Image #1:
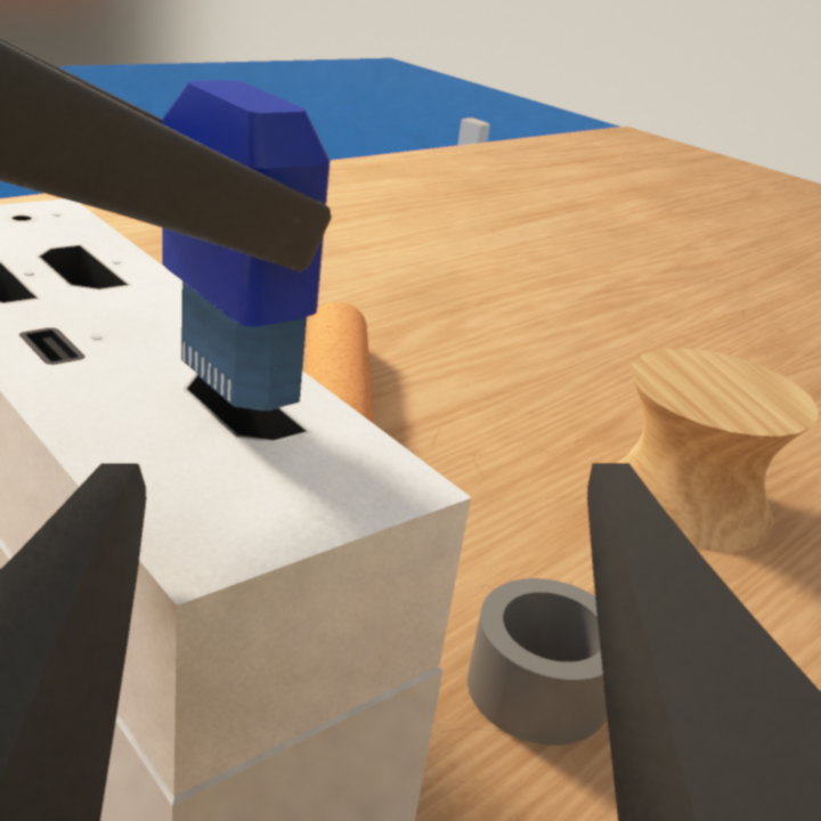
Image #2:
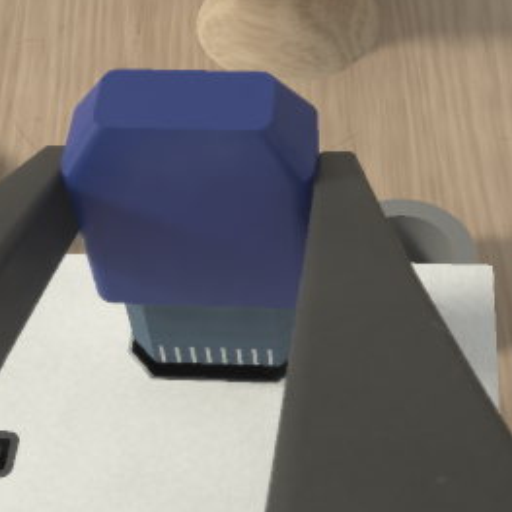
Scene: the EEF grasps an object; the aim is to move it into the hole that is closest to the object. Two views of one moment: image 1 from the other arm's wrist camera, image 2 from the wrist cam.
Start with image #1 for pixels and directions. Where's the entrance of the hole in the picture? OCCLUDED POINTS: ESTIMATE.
x=239, y=404

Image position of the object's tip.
x=233, y=377

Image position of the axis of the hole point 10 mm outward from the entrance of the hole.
x=242, y=350

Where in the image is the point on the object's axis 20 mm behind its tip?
x=238, y=258

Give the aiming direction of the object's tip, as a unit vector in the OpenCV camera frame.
[-0.13, 0.87, 0.47]

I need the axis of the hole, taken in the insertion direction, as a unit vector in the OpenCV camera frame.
[-0.13, 0.87, 0.47]

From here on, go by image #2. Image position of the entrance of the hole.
x=218, y=347

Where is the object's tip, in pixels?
x=221, y=335

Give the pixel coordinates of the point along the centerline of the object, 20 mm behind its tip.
x=207, y=241

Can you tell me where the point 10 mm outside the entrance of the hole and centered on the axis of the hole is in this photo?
x=211, y=305

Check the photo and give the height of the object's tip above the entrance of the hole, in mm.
6.2

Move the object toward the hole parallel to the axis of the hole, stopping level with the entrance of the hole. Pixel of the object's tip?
x=225, y=360

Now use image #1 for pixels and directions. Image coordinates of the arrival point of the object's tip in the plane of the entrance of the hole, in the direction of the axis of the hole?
x=231, y=411

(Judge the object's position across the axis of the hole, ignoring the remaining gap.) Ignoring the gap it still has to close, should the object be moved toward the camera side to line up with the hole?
No

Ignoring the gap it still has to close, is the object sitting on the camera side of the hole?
Yes
